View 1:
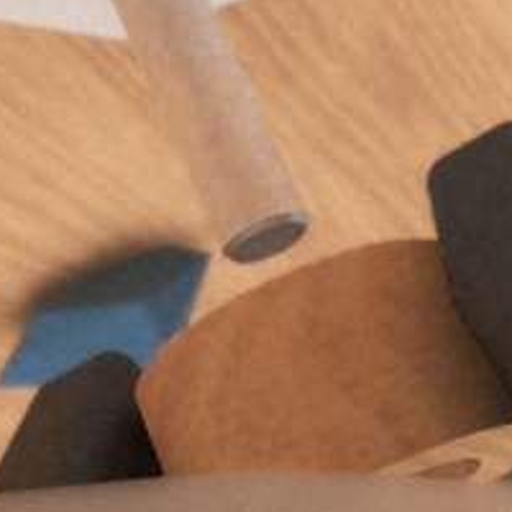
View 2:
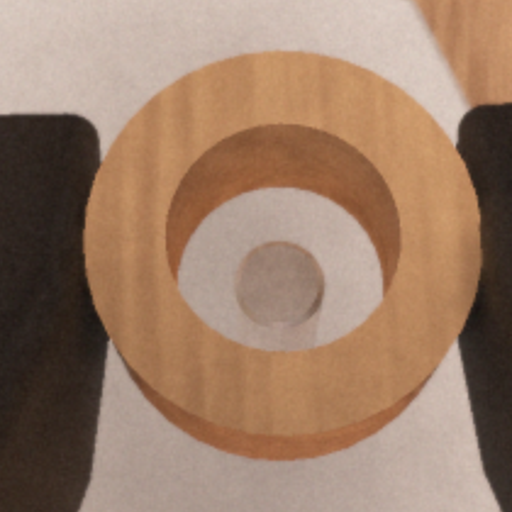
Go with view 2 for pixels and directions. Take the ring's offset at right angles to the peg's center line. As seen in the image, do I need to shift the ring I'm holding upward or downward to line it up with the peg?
upward
